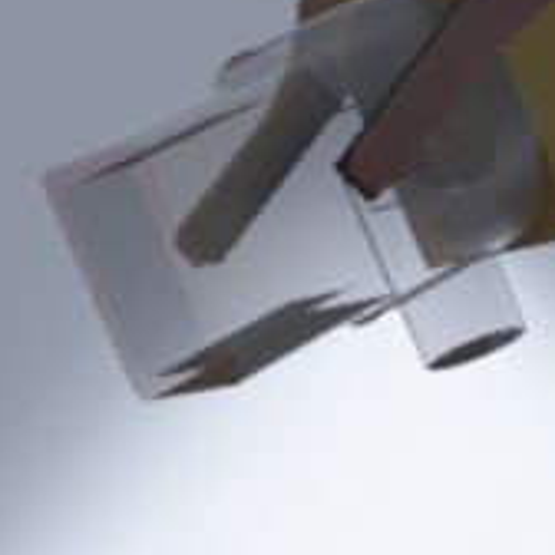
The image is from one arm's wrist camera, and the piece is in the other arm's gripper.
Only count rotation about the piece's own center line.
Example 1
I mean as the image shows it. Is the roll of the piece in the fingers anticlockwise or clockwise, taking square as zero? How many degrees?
Clockwise, 5°
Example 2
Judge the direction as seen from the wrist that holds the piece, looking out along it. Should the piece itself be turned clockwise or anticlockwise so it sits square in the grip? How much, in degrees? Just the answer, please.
Clockwise, 5°
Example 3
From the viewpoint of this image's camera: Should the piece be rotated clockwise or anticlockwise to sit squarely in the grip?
Anticlockwise
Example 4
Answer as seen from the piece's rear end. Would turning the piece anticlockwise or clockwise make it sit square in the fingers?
Clockwise
